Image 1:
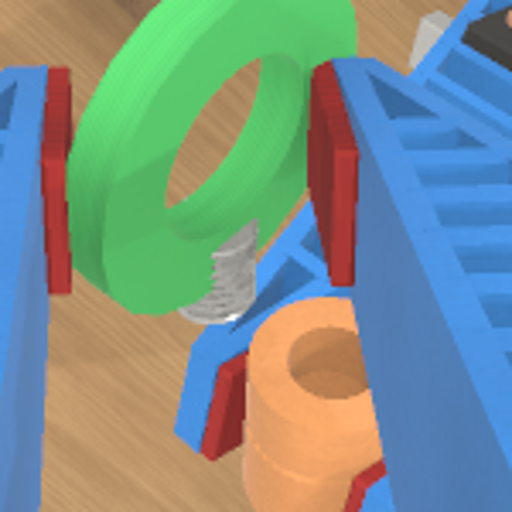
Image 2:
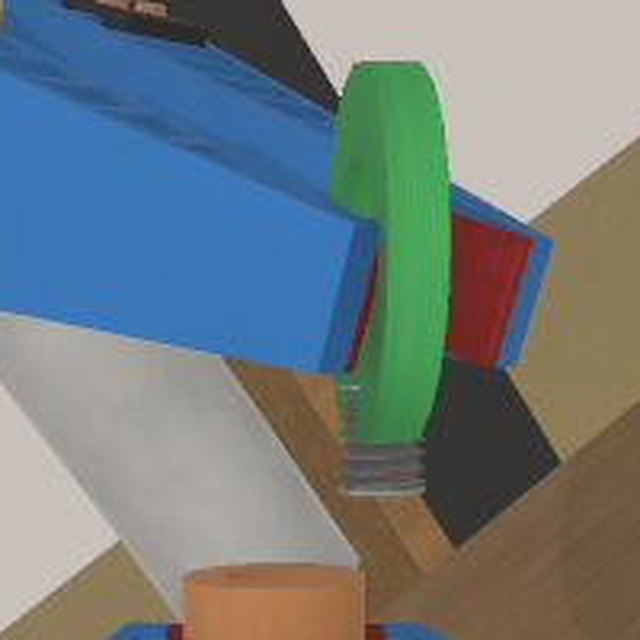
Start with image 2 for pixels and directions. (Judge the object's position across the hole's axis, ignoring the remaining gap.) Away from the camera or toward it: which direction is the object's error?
Away from the camera.
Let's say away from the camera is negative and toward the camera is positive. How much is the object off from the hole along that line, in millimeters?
-8.5 mm
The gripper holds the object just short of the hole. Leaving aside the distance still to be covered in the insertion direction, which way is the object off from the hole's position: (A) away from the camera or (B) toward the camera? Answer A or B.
A
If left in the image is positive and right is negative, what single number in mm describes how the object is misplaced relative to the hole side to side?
-11.7 mm
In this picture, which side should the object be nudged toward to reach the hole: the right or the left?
It should be nudged toward the left.
